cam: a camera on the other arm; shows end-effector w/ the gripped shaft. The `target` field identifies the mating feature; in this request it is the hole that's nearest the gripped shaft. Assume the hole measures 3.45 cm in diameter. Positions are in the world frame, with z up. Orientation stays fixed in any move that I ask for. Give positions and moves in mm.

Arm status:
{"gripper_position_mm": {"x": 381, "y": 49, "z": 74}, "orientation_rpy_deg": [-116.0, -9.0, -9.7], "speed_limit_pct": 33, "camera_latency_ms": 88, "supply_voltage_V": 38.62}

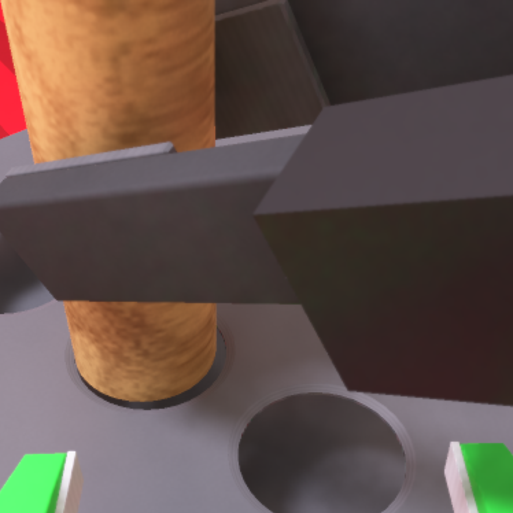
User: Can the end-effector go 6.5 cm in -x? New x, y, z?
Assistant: {"x": 316, "y": 49, "z": 74}
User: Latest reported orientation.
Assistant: [-116.0, -9.0, -9.7]
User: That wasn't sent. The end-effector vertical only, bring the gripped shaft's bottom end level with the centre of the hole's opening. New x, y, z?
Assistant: {"x": 381, "y": 49, "z": 74}
